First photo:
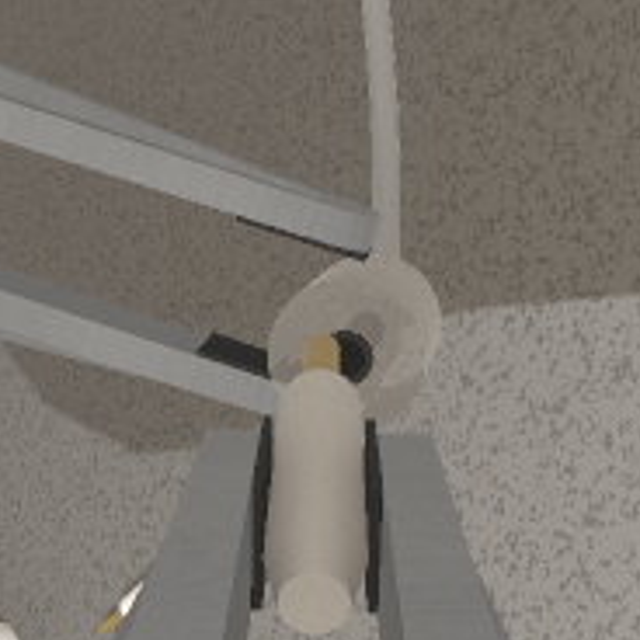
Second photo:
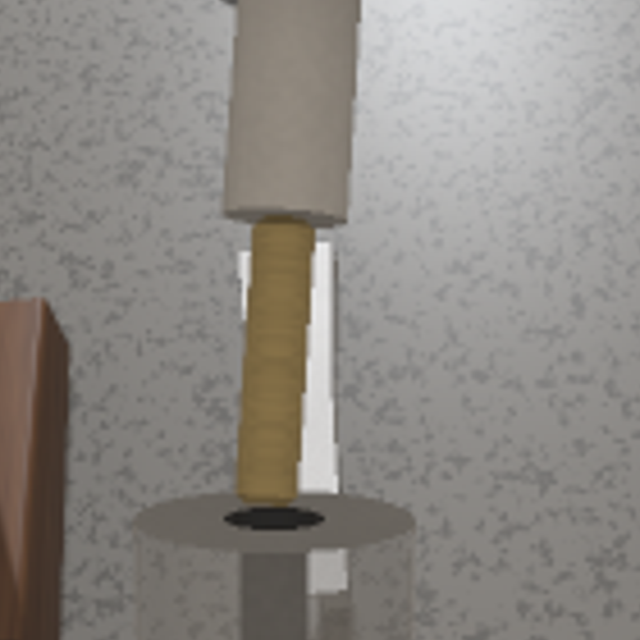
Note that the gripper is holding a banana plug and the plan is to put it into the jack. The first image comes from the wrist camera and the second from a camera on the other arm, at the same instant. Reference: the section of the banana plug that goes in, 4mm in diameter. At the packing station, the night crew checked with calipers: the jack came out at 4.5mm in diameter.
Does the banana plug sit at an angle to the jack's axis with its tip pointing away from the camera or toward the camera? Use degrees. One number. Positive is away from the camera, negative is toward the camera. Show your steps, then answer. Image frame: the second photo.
If it were straight, the banana plug would be seen about 78° from end-on
It's seen about 88° from end-on
Its back end leans 88 - 78 = 10° away from the camera, so its tip points toward the camera
So: -10

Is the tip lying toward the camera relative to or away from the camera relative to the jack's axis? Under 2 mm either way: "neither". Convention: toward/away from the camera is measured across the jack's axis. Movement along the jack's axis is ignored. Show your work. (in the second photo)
The second photo: tip at [265, 505], jack at [274, 518]
The first photo: tip at [321, 348], jack at [345, 358]
Let g be the gap along the axis, d the offset away from the second photo's camera, and s the offset to the right in the second photo
s ≈ -0.5 mm
In the second photo it looks 0.8 mm out along the axis: 0.97 g + 0.22 d = 0.8
In the first photo it looks -2.8 mm across the axis (right is positive): 0.95 d + 0.31 s = -2.8
Solving: g = 1.5 mm, d = -2.8 mm
So: toward

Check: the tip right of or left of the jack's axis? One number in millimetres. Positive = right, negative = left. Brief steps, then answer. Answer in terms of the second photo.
Tip at [265, 505], jack at [274, 518]
Gap along the axis ≈ 1.5 mm
Pushed straight in, it lands at [265, 528]
Its miss has a component of 8.7 px left
Scale that way ≈ 15.79 px/mm
Offset = 8.7 / 15.79 = 0.6 mm
So: -0.6

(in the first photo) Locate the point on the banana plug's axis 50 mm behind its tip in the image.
[315, 561]

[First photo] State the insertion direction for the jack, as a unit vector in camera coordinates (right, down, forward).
[0.16, -0.11, 0.98]

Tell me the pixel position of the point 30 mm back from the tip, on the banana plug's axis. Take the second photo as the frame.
[296, 34]

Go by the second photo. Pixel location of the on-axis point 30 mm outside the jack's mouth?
[274, 45]

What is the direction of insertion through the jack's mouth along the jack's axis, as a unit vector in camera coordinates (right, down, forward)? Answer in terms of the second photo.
[0.00, 0.98, 0.21]

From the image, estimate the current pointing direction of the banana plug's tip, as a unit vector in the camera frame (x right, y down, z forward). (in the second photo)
[-0.07, 1.00, 0.02]

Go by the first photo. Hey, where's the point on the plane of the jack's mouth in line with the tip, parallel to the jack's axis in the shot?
[324, 346]

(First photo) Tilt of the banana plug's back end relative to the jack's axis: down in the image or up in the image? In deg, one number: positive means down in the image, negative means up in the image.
7
